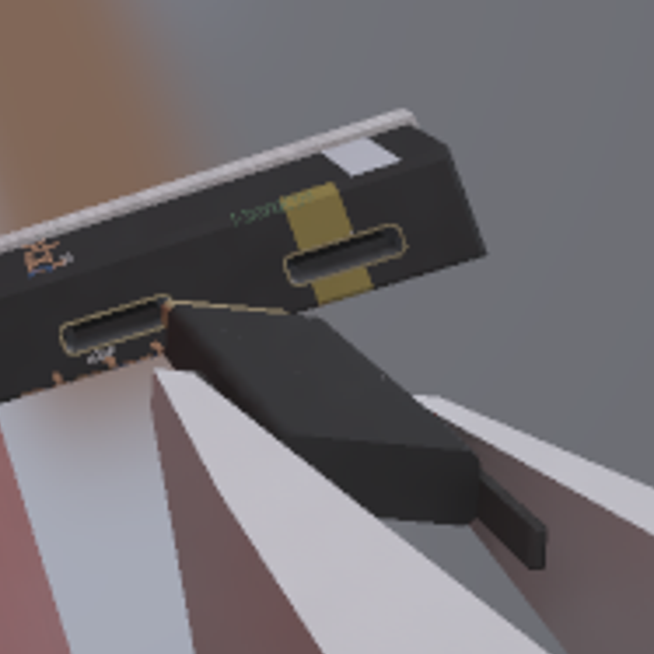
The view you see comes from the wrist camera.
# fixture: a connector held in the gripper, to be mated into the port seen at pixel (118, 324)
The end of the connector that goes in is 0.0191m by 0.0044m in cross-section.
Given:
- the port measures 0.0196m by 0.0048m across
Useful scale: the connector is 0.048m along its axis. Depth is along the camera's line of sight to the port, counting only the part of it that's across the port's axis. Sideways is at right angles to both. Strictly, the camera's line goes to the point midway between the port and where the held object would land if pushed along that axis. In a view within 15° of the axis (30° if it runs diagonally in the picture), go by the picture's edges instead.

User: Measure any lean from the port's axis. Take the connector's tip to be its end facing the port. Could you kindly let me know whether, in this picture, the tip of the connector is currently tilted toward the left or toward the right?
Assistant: The tip is tilted toward the left.
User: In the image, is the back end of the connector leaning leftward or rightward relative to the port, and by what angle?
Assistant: Rightward, 5°
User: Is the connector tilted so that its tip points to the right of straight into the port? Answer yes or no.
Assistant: no
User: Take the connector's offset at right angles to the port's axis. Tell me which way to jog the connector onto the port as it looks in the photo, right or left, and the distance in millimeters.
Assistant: Left, 15.4 millimeters
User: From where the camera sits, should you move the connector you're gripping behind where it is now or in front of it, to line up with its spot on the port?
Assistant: Behind
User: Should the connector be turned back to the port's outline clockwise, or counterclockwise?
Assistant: counterclockwise
